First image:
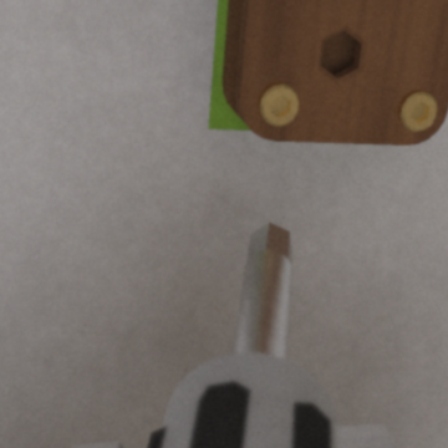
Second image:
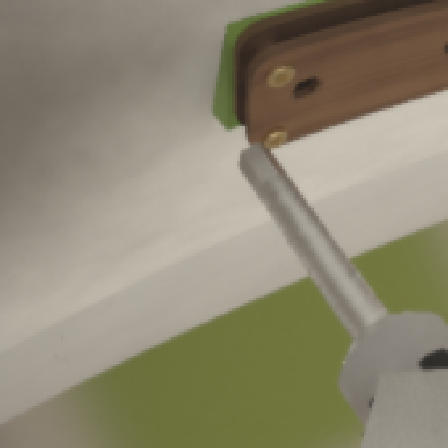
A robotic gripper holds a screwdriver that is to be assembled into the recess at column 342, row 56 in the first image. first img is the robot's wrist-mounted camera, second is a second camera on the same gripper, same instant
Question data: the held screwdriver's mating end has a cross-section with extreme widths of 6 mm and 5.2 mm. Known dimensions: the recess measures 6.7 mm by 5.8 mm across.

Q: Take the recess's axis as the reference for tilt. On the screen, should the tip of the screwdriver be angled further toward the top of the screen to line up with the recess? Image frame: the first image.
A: Yes
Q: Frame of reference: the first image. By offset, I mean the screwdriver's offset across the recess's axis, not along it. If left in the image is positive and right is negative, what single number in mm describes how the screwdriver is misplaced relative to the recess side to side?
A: +17.1 mm
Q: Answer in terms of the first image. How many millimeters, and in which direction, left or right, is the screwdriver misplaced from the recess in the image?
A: 17.1 mm, left
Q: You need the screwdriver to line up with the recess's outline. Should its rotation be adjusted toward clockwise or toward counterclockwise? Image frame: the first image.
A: It should be adjusted toward clockwise.
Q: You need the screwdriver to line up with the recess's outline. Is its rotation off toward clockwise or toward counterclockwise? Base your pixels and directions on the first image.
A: It's off toward counterclockwise.
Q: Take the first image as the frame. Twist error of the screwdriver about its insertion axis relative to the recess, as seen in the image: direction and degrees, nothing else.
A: counterclockwise 12°
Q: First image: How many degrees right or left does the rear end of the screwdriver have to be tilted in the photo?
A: 19° right.
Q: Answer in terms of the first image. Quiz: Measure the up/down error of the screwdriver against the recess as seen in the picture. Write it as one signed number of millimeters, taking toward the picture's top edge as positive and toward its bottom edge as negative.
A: -17.7 mm
